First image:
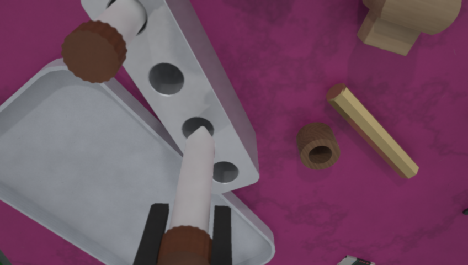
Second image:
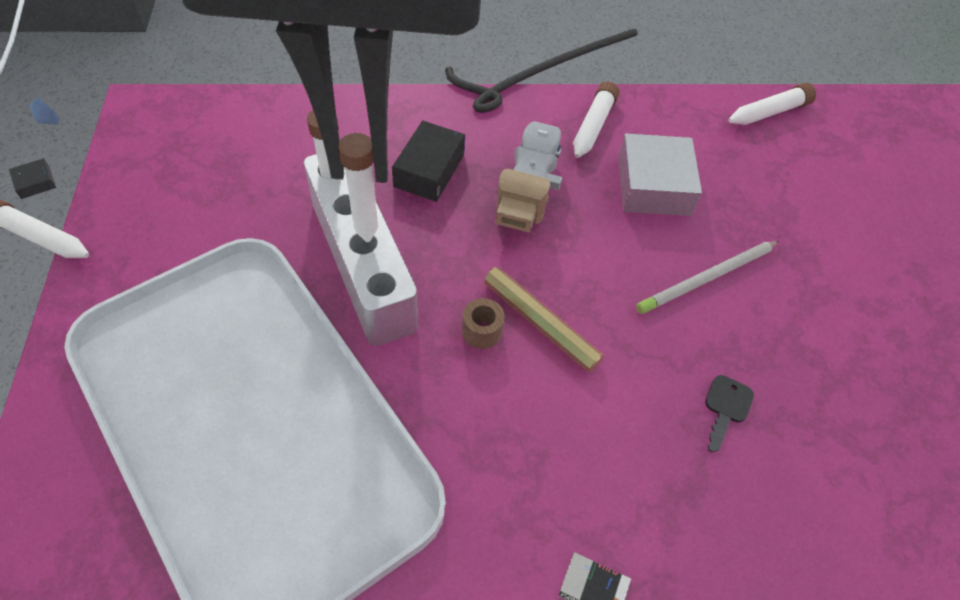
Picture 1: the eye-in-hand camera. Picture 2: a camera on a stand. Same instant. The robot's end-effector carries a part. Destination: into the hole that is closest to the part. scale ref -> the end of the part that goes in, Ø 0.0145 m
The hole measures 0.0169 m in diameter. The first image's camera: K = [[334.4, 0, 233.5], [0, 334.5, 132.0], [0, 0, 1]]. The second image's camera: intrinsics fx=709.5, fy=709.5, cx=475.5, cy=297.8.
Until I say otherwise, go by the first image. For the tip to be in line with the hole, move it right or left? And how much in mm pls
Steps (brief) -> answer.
Tip at (202, 129), hole at (198, 131)
Gap along the axis ≈ 0.8 mm
Pushed straight in, it lands at (202, 128)
Its miss has a component of 4.3 px right
Scale that way ≈ 1.89 px/mm
Offset = 4.3 / 1.89 = 2.3 mm
=> left, 2.3 mm

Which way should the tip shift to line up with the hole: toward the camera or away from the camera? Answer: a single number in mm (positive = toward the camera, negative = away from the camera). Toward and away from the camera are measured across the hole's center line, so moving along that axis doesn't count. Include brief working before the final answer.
The first image: tip at (202, 129), hole at (198, 131)
The second image: tip at (367, 239), hole at (363, 242)
Let g be the gap along the axis, d the offset away from the first image's camera, and s the offset to the right in the first image
s ≈ 2.3 mm
In the first image it looks -1.4 mm out along the axis: 0.58 g + 0.81 d - 0.01 s = -1.4
In the second image it looks 1.5 mm out along the axis: 0.61 g - 0.74 d - 0.29 s = 1.5
Solving: g = 0.8 mm, d = -2.3 mm
=> -2.3

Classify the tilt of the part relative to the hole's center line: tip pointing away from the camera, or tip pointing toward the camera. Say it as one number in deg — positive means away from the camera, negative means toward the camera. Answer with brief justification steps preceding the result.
Tip at (202, 129)
50 mm back along its center line: (193, 199)
If it were straight, that would be at (193, 199)
The difference has a component of 0.0 px away from the camera
At about 1.71 px/mm, that's 0.0 / 1.71 = 0.0 mm
Its tail end leans asin(0.0 / 50) = 0° that way
=> 0
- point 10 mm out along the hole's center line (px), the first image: (196, 142)
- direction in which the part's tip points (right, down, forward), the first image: [0.00, -0.58, 0.81]
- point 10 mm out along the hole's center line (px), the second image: (361, 232)
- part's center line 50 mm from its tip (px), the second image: (360, 184)
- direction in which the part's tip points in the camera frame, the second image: [-0.05, 0.54, 0.84]
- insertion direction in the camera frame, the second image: [-0.05, 0.54, 0.84]
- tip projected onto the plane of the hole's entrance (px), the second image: (367, 240)

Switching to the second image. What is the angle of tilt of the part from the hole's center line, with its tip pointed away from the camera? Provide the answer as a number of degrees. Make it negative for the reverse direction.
0
